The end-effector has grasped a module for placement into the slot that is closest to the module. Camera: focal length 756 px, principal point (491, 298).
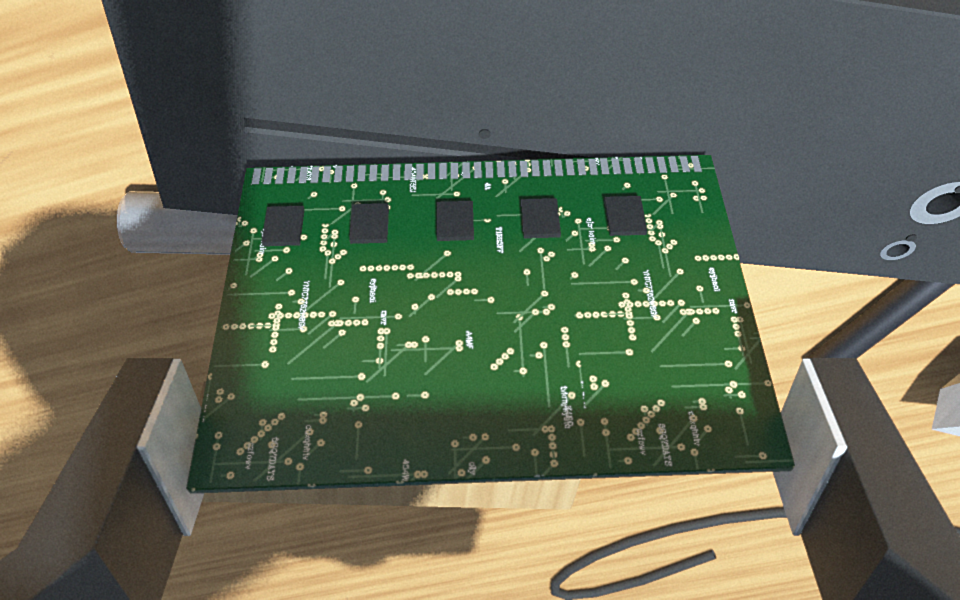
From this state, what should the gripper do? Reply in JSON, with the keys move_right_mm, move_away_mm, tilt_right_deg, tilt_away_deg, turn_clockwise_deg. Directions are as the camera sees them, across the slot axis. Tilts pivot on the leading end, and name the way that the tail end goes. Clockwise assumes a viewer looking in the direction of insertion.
{"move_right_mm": 0.1, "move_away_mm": 0.1, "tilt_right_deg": -2, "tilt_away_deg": 0, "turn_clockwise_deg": 9}
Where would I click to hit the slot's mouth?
(480, 151)
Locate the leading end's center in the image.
(480, 163)
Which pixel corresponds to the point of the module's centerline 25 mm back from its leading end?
(485, 280)
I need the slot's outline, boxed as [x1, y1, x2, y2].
[251, 121, 693, 179]
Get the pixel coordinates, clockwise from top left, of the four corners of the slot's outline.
(251, 121), (693, 171), (689, 179), (252, 130)
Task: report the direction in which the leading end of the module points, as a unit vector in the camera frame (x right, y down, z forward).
[-0.04, -0.83, 0.55]
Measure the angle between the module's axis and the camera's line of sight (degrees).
46.5
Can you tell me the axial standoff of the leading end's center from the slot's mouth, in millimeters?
3.0
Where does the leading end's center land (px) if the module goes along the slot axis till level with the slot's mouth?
(480, 151)
